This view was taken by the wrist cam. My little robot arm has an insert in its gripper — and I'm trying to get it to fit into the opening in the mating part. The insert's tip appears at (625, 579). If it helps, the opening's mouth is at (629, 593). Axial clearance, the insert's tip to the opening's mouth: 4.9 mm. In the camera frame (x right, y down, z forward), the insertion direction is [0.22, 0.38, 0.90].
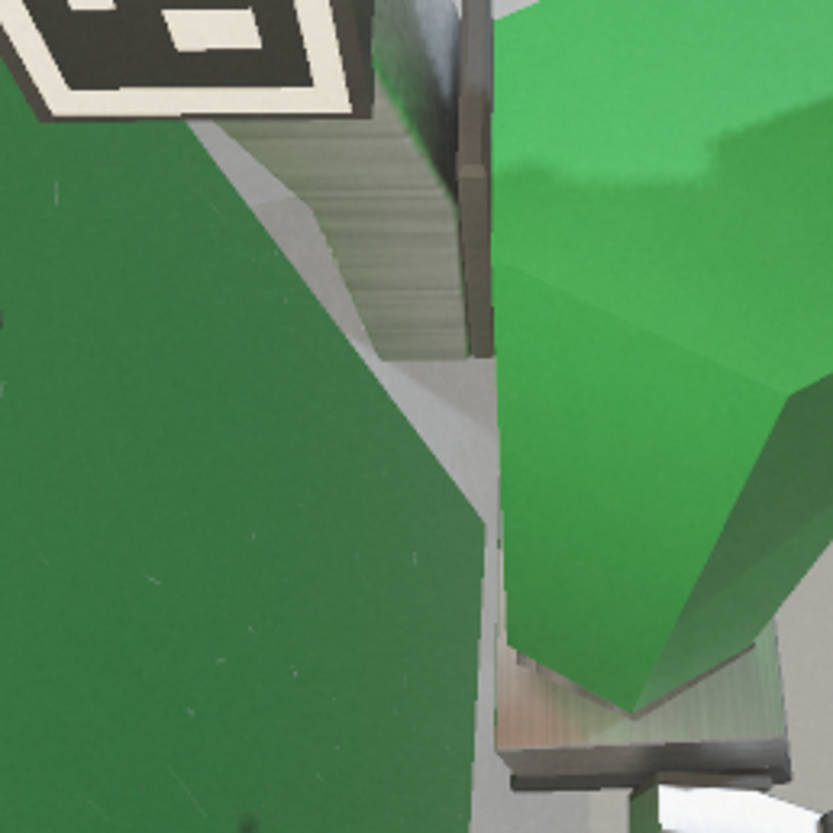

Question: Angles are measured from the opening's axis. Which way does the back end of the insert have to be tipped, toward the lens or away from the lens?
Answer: Away from the lens
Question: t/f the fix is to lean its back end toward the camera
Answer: false
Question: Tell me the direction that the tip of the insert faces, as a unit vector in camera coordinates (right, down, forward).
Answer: [0.02, 0.32, 0.95]
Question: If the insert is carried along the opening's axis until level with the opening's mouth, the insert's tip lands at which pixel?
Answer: (628, 593)
